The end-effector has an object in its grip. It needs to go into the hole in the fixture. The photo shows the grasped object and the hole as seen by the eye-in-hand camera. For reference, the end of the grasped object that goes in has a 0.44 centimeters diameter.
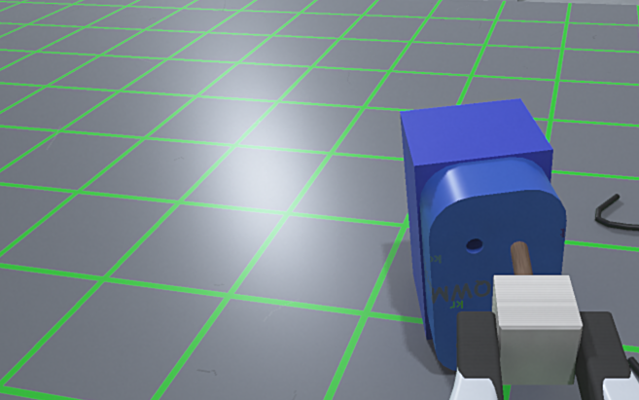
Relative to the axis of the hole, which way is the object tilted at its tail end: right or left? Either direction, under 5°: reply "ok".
Left

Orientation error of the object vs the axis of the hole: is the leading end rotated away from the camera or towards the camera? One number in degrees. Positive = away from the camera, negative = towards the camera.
6

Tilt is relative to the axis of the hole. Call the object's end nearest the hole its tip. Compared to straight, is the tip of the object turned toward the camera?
No

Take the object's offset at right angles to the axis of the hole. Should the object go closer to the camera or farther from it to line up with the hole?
Farther

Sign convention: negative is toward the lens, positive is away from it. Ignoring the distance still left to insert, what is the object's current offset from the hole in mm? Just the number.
-7.3
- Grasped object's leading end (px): (519, 248)
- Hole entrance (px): (474, 246)
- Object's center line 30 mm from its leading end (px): (533, 331)
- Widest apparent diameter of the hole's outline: 17 px
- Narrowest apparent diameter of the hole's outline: 13 px
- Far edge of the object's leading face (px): (521, 255)
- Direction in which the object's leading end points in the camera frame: [0.00, -0.52, 0.85]
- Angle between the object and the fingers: 0°
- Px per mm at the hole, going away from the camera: 2.8
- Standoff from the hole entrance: 1.59 cm
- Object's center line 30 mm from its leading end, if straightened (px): (557, 335)
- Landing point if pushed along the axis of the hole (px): (503, 212)
